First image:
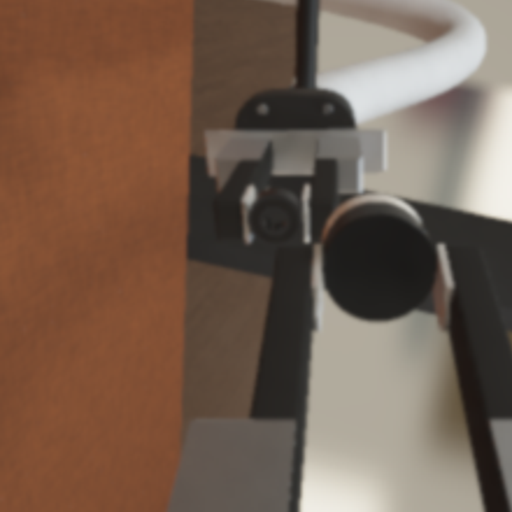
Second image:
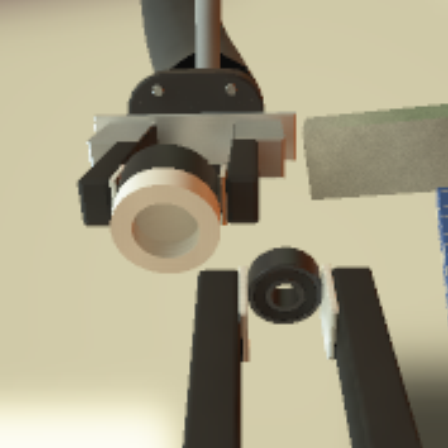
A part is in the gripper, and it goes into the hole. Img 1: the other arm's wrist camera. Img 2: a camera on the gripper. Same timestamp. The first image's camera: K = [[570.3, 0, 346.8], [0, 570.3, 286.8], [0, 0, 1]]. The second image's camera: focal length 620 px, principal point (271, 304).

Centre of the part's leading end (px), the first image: (274, 221)
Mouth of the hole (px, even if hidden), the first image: (373, 244)
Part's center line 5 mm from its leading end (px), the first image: (276, 216)
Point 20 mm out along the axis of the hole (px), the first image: (369, 227)
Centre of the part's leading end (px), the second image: (283, 277)
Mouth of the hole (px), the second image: (165, 231)
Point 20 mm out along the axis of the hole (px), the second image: (161, 274)
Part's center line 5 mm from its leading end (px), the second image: (284, 288)
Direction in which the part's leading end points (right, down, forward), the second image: [-0.04, -0.62, 0.78]
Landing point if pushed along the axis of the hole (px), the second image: (277, 224)
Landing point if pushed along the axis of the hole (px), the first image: (267, 242)

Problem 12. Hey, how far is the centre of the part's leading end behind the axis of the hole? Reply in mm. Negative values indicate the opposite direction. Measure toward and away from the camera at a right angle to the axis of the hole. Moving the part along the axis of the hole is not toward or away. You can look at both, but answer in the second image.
-3.0

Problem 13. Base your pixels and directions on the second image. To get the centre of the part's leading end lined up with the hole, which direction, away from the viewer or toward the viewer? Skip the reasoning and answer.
Away
